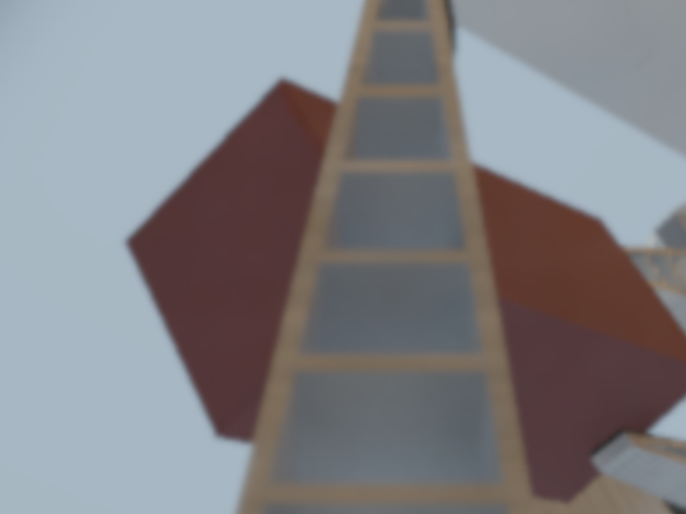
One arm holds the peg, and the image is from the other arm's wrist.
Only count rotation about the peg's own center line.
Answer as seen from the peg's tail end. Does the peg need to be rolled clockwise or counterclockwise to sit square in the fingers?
Counterclockwise
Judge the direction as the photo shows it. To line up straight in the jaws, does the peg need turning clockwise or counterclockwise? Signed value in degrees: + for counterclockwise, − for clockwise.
-5
